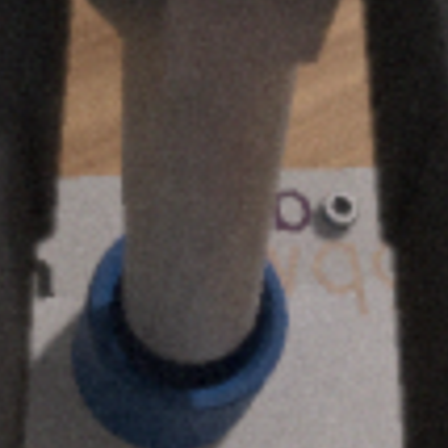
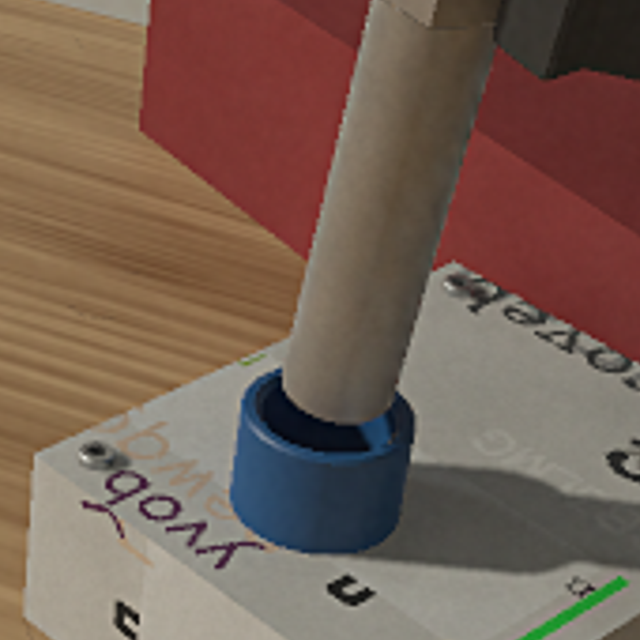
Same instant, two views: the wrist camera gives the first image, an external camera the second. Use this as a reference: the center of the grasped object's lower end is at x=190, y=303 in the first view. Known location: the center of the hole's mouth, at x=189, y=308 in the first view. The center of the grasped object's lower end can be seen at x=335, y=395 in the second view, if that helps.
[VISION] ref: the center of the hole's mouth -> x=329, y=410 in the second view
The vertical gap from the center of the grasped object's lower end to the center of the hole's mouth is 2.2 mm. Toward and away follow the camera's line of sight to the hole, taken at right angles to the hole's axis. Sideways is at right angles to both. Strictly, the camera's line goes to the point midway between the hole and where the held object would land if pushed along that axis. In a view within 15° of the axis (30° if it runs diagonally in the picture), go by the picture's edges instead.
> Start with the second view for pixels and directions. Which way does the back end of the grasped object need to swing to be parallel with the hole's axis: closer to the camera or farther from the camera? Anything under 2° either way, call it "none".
farther
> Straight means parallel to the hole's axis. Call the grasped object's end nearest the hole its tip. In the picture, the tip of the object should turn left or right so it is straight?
right
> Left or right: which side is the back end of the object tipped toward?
Right
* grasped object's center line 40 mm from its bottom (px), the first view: x=207, y=93
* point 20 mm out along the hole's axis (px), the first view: x=228, y=227
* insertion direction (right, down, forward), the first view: [-0.20, 0.59, 0.78]
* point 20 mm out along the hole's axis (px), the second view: x=352, y=264
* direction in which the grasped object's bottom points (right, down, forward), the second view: [-0.10, 0.72, 0.68]
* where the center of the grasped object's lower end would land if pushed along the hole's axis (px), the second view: x=332, y=410
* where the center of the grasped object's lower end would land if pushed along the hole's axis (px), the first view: x=186, y=311
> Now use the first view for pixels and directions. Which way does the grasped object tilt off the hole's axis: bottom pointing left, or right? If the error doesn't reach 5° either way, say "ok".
right
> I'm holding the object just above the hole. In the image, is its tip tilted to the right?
Yes
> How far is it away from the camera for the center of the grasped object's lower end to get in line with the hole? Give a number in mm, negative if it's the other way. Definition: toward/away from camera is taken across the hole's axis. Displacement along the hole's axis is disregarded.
0
